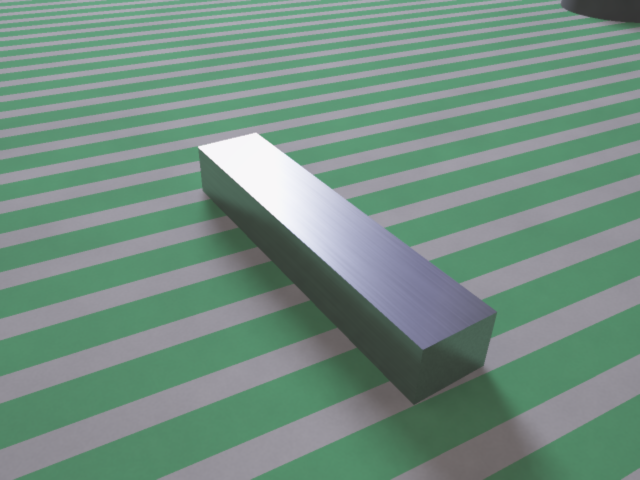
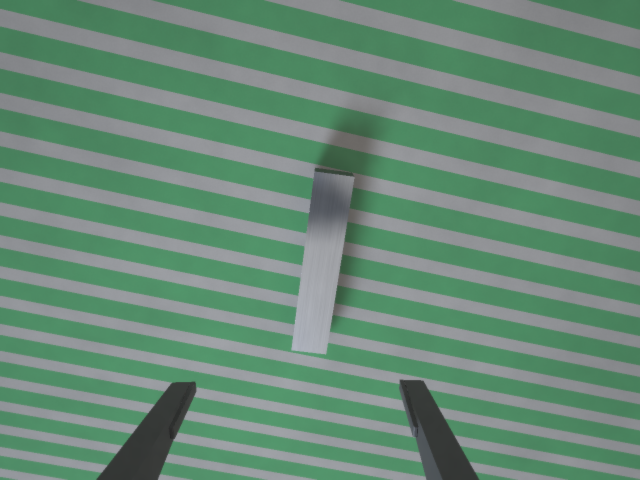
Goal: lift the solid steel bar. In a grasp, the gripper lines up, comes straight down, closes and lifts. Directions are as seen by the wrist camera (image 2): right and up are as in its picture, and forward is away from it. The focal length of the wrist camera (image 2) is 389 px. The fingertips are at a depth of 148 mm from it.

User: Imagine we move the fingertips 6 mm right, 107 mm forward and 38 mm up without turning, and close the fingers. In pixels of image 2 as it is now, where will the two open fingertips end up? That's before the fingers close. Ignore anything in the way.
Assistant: [257, 266] and [375, 265]

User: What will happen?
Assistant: It's held firmly, and lifts cleanly.

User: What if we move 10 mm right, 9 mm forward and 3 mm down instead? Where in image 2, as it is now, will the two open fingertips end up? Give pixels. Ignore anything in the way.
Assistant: [227, 385] and [419, 383]

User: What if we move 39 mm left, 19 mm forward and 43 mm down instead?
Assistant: [120, 469] and [299, 467]

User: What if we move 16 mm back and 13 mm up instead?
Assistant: [180, 366] and [409, 364]

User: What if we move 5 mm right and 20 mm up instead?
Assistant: [208, 333] and [411, 331]

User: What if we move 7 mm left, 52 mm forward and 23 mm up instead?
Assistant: [214, 303] and [364, 301]

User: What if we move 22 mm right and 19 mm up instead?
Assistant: [253, 336] and [456, 334]

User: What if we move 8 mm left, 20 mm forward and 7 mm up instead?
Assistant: [193, 353] and [371, 351]
